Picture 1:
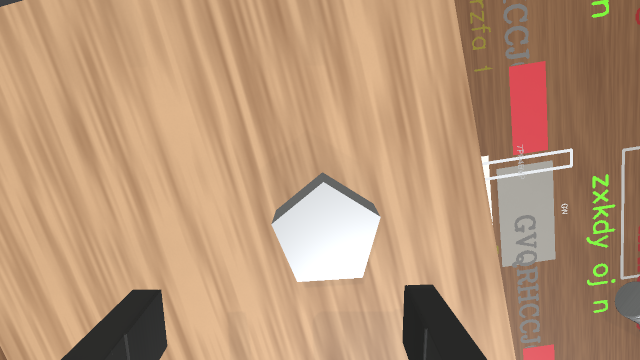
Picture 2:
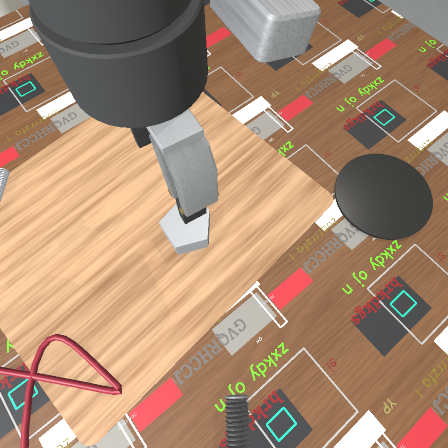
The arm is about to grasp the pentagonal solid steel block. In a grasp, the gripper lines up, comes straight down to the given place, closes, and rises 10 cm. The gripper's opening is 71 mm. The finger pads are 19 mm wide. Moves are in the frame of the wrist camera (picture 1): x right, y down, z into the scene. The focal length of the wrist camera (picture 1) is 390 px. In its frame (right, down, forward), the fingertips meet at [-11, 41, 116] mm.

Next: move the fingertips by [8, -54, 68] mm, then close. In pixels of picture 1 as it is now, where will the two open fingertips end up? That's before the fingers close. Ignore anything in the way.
[239, 152] and [390, 150]

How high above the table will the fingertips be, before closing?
12 mm

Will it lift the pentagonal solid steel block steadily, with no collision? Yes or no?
No

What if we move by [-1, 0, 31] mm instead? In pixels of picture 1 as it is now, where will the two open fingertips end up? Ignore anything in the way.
[195, 289] and [384, 286]

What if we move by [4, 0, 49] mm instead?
[220, 276] and [387, 274]

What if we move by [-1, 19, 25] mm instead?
[188, 345] and [385, 341]

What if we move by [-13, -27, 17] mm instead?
[147, 222] and [356, 219]
